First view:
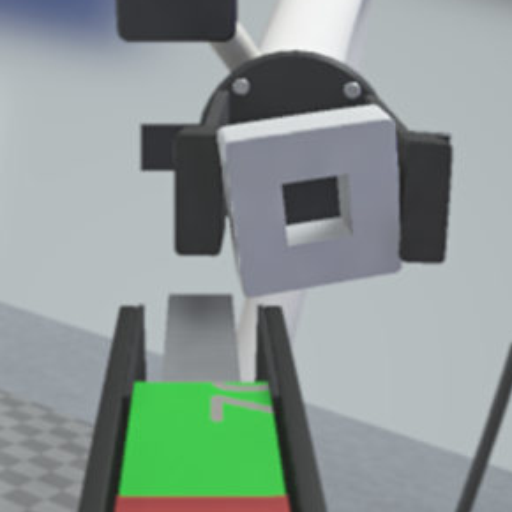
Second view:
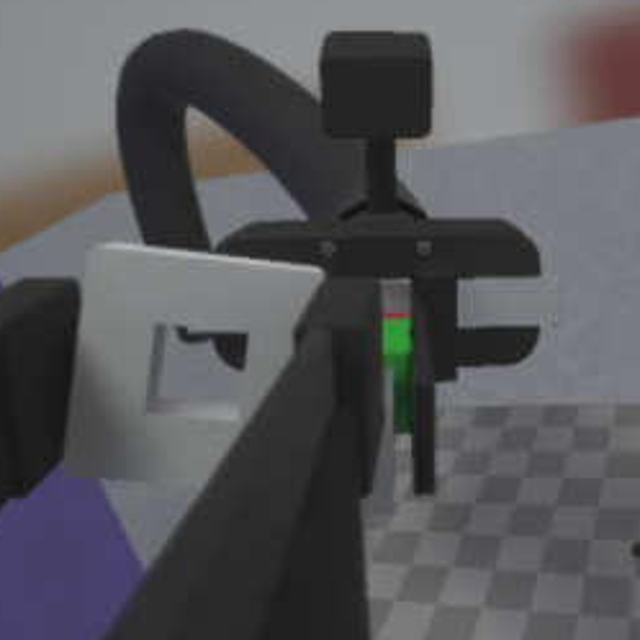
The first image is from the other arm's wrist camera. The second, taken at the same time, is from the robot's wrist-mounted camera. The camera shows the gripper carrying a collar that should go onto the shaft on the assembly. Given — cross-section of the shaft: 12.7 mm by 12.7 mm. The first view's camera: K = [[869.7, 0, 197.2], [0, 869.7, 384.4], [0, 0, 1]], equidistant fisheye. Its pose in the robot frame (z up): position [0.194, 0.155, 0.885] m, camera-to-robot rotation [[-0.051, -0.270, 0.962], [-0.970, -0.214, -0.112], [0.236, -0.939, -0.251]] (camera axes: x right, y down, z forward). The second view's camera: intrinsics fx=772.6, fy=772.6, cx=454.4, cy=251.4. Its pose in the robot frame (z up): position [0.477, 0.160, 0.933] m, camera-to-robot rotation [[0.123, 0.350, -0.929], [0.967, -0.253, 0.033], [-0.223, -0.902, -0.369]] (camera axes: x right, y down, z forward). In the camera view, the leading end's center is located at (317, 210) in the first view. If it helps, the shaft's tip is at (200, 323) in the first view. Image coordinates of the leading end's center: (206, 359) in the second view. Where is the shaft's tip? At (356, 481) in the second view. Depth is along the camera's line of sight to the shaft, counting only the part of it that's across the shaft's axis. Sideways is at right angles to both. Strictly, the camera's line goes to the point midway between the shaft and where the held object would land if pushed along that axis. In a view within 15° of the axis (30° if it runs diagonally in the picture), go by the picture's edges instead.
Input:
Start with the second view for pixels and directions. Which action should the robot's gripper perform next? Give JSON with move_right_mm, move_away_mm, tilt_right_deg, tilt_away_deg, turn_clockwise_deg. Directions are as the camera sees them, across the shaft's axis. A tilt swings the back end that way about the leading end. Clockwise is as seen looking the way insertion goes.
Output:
{"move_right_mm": 30.2, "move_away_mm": 12.4, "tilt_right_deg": -3, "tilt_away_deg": 7, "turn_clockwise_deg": -9}

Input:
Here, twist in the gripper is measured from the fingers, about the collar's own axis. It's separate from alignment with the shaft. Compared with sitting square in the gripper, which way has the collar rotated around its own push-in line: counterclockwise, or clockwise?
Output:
It has rotated clockwise, by 8 degrees.

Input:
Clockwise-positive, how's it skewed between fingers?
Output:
+8°
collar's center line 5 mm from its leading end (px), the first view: (312, 201)
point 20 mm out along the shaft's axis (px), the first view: (200, 287)
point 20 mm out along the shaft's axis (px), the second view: (348, 541)
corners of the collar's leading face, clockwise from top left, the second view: (107, 241), (326, 268), (299, 471), (81, 455)
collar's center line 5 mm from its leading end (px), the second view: (201, 366)
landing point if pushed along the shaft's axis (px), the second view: (211, 354)
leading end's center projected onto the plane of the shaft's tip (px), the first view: (320, 214)

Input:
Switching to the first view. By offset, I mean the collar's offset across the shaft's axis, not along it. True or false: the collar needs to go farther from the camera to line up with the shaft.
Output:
True

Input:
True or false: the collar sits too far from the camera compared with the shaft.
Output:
False
